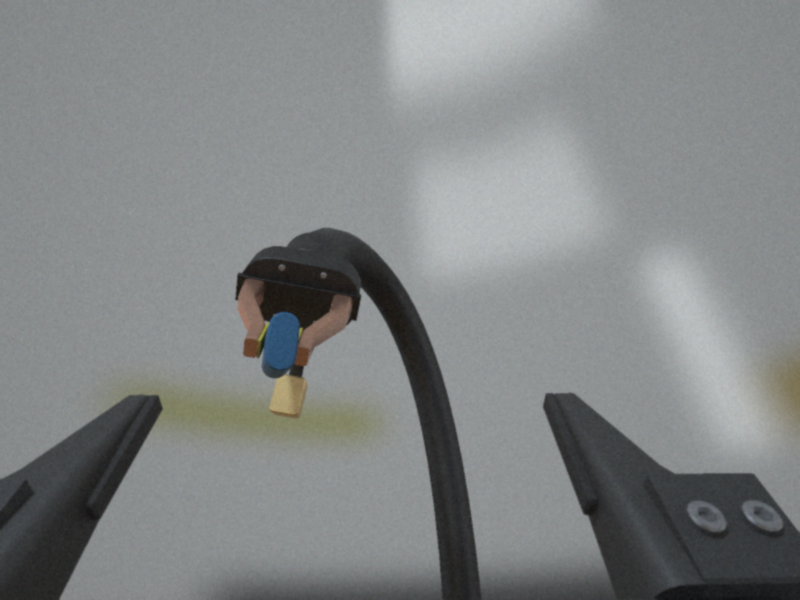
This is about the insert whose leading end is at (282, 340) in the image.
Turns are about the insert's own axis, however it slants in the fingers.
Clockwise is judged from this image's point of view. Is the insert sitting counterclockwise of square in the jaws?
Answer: yes
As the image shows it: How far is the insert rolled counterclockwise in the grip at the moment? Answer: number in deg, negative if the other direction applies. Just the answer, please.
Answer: 4
